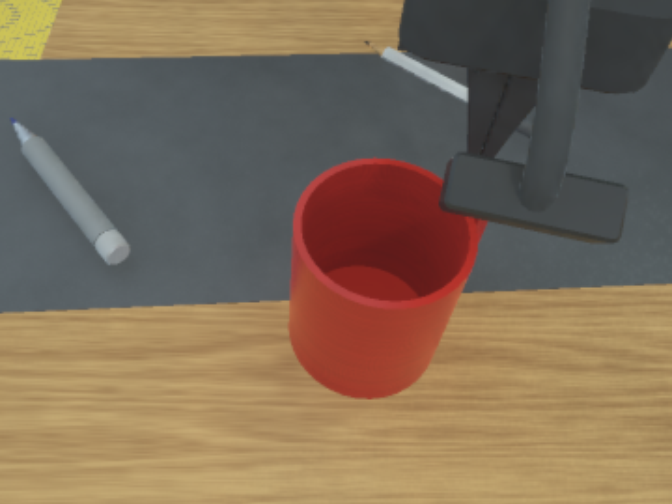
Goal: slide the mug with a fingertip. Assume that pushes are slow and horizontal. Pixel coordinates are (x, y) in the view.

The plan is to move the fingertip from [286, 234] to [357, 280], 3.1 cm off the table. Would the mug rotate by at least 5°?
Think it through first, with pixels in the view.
In the view, it goes mostly right.
The center of mass is at [380, 284]. Projected to the push's height, it's at [378, 293].
The push's line passes through the center of mass.
Pushing right, through the center of mass, slides it with almost no turn.
Answer: No.
